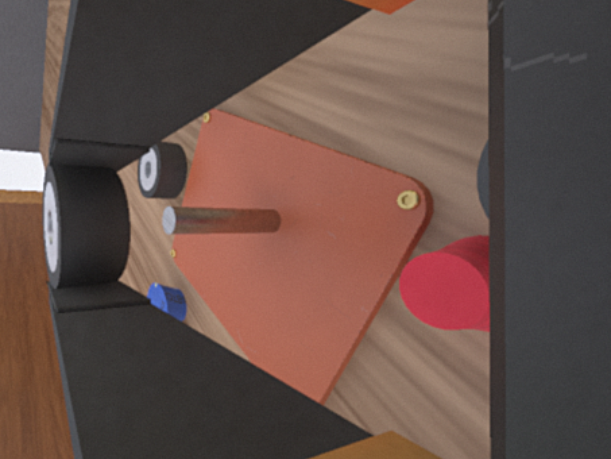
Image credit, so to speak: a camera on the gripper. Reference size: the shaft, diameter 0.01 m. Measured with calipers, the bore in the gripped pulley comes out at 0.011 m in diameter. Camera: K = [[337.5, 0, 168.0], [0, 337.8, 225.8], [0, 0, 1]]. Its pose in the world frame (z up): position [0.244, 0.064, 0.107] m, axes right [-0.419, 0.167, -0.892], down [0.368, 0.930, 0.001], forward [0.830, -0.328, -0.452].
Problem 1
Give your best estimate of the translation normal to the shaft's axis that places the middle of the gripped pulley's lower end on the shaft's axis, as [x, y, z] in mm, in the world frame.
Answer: [-1.9, -0.9, 0.0]

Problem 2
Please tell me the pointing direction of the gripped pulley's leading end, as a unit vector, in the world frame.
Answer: [-0.02, -0.04, -1.00]

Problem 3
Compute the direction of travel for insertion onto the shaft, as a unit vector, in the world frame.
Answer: [0.00, 0.00, -1.00]

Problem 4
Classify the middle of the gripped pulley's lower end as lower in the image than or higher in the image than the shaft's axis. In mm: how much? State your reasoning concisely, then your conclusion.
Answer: Leading end at (111, 224), shaft at (168, 220)
Gap along the axis ≈ 20.4 mm
Pushed straight on, it lands at (166, 224)
Its miss has a component of 4.4 px toward the bottom of the picture
Scale that way ≈ 2.81 px/mm
Offset = 4.4 / 2.81 = 1.6 mm
Answer: lower, 1.6 mm

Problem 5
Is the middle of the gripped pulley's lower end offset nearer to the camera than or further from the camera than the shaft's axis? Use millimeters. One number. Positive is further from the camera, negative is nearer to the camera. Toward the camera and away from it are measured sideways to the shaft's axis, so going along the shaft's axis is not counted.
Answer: 1.5

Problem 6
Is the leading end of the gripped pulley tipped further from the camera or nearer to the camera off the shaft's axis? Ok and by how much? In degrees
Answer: 0°

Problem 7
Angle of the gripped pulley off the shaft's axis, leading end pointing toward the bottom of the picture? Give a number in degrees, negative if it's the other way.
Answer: -3

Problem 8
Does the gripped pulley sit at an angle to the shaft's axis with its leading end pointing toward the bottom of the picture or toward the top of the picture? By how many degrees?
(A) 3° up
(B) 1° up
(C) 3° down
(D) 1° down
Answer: A

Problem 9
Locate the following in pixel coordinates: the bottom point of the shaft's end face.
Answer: (168, 234)

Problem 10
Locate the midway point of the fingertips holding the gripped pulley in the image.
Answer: (82, 226)

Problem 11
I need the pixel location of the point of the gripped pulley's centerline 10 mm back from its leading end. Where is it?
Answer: (81, 226)

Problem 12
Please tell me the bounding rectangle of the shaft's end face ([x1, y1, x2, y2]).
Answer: [162, 206, 175, 234]

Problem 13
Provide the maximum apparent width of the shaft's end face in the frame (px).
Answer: 28 px

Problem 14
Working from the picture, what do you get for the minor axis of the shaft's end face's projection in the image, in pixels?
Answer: 13 px

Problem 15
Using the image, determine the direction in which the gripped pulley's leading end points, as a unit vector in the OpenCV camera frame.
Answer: [0.89, -0.05, 0.45]

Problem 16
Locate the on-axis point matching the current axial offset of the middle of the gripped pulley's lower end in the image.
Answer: (113, 219)
